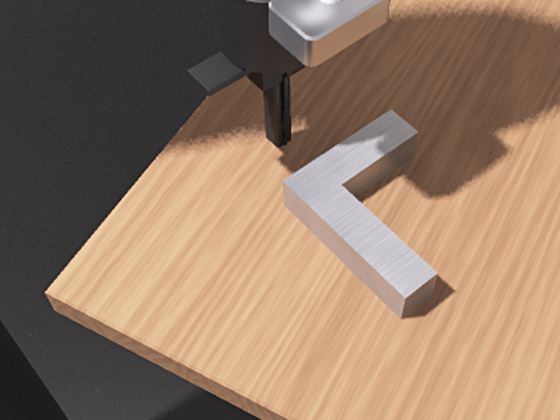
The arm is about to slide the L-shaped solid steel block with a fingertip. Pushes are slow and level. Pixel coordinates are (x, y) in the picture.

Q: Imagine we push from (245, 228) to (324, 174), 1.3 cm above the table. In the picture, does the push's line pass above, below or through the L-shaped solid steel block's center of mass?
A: Above it

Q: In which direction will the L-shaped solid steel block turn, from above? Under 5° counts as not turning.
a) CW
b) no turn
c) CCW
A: a
